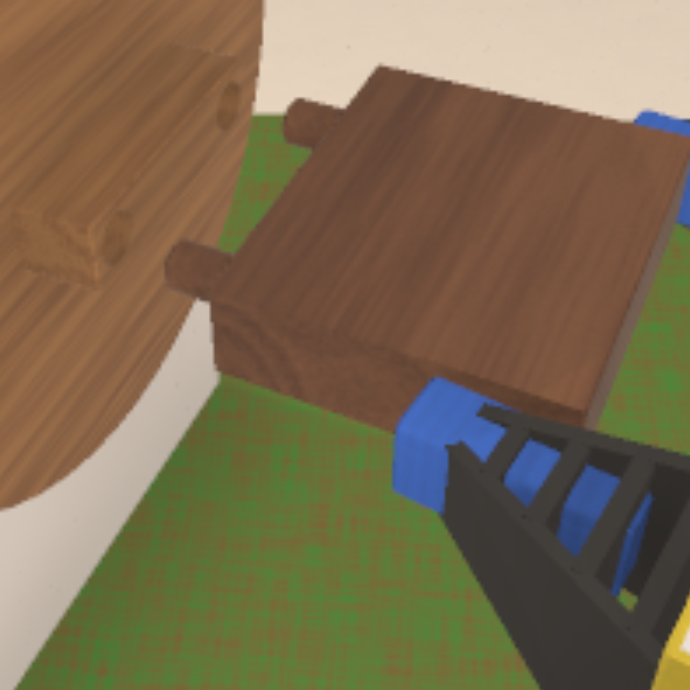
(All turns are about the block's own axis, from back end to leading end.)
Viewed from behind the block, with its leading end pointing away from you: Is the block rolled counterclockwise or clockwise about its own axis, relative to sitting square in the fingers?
Counterclockwise
